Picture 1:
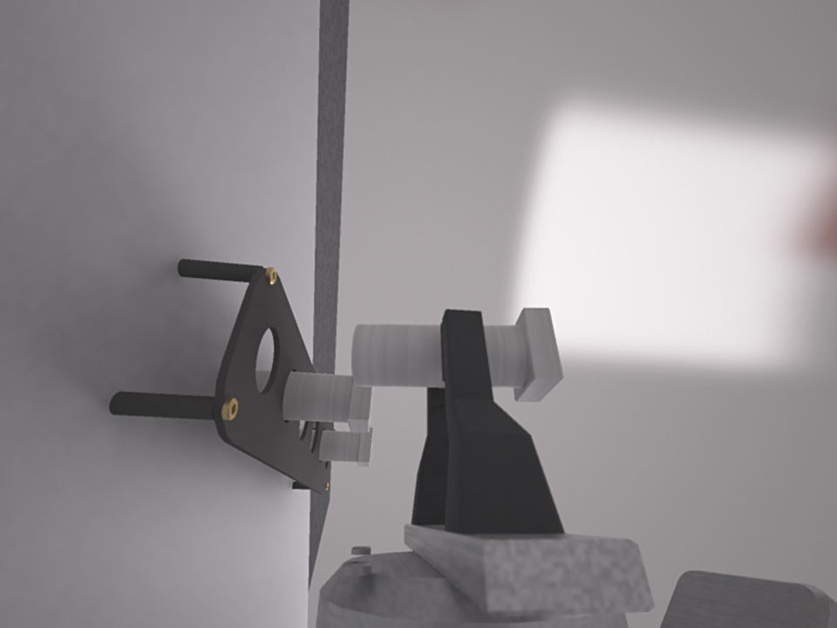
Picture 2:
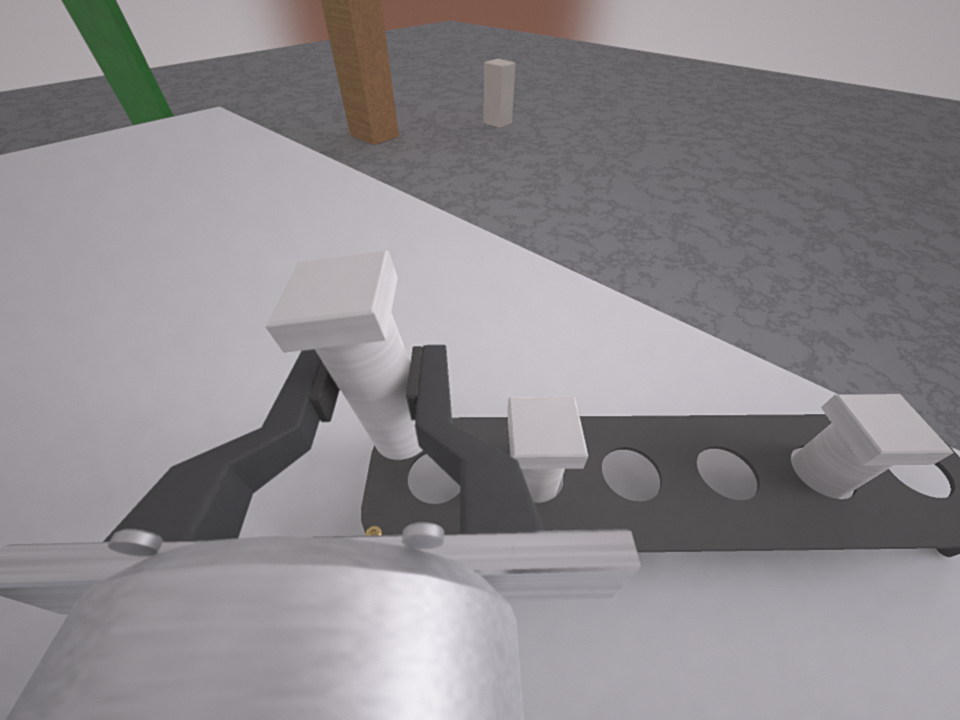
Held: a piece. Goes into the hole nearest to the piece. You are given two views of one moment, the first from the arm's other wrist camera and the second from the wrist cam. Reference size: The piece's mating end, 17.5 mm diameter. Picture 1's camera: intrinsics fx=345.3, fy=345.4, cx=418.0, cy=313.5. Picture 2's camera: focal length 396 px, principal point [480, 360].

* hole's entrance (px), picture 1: [268, 360]
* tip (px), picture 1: [358, 354]
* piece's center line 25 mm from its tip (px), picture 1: [446, 355]
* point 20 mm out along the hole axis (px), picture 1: [337, 365]
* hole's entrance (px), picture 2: [436, 474]
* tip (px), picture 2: [404, 432]
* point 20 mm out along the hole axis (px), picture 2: [431, 444]
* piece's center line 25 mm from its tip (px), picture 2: [376, 376]
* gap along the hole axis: 26.1 mm
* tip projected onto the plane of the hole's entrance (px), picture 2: [414, 474]
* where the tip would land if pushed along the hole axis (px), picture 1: [262, 348]
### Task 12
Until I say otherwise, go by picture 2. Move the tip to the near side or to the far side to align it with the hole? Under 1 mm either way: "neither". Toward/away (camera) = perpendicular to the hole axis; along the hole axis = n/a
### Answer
near side
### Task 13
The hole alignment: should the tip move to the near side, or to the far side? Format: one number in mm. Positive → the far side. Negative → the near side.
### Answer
-2.3
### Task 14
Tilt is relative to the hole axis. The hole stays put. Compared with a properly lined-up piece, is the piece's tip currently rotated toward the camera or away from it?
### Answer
The tip is rotated 2° toward the camera.
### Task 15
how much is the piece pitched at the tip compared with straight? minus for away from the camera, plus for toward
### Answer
+2°
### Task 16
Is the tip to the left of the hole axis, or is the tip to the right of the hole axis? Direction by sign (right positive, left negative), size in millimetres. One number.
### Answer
-7.2
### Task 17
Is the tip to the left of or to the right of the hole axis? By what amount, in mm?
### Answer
left, 7.2 mm
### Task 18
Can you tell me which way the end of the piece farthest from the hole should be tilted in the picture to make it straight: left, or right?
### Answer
Right
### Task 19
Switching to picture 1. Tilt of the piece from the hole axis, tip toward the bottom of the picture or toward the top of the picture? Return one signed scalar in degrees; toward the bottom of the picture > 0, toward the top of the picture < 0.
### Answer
3
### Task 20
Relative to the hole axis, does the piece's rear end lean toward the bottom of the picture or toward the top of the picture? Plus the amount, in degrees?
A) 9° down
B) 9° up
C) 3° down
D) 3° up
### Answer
D
